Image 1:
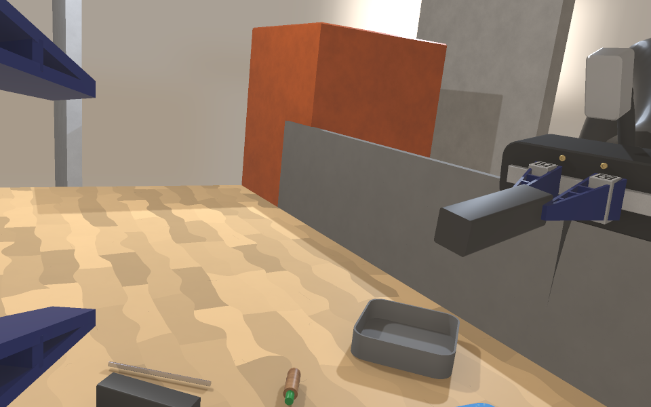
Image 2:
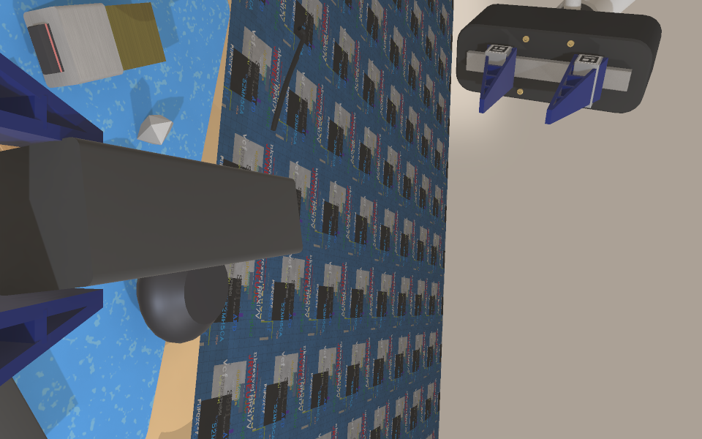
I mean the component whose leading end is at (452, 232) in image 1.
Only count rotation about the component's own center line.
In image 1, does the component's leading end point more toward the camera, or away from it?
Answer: Toward
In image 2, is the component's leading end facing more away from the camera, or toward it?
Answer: Away
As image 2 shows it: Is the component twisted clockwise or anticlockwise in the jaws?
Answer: Anticlockwise
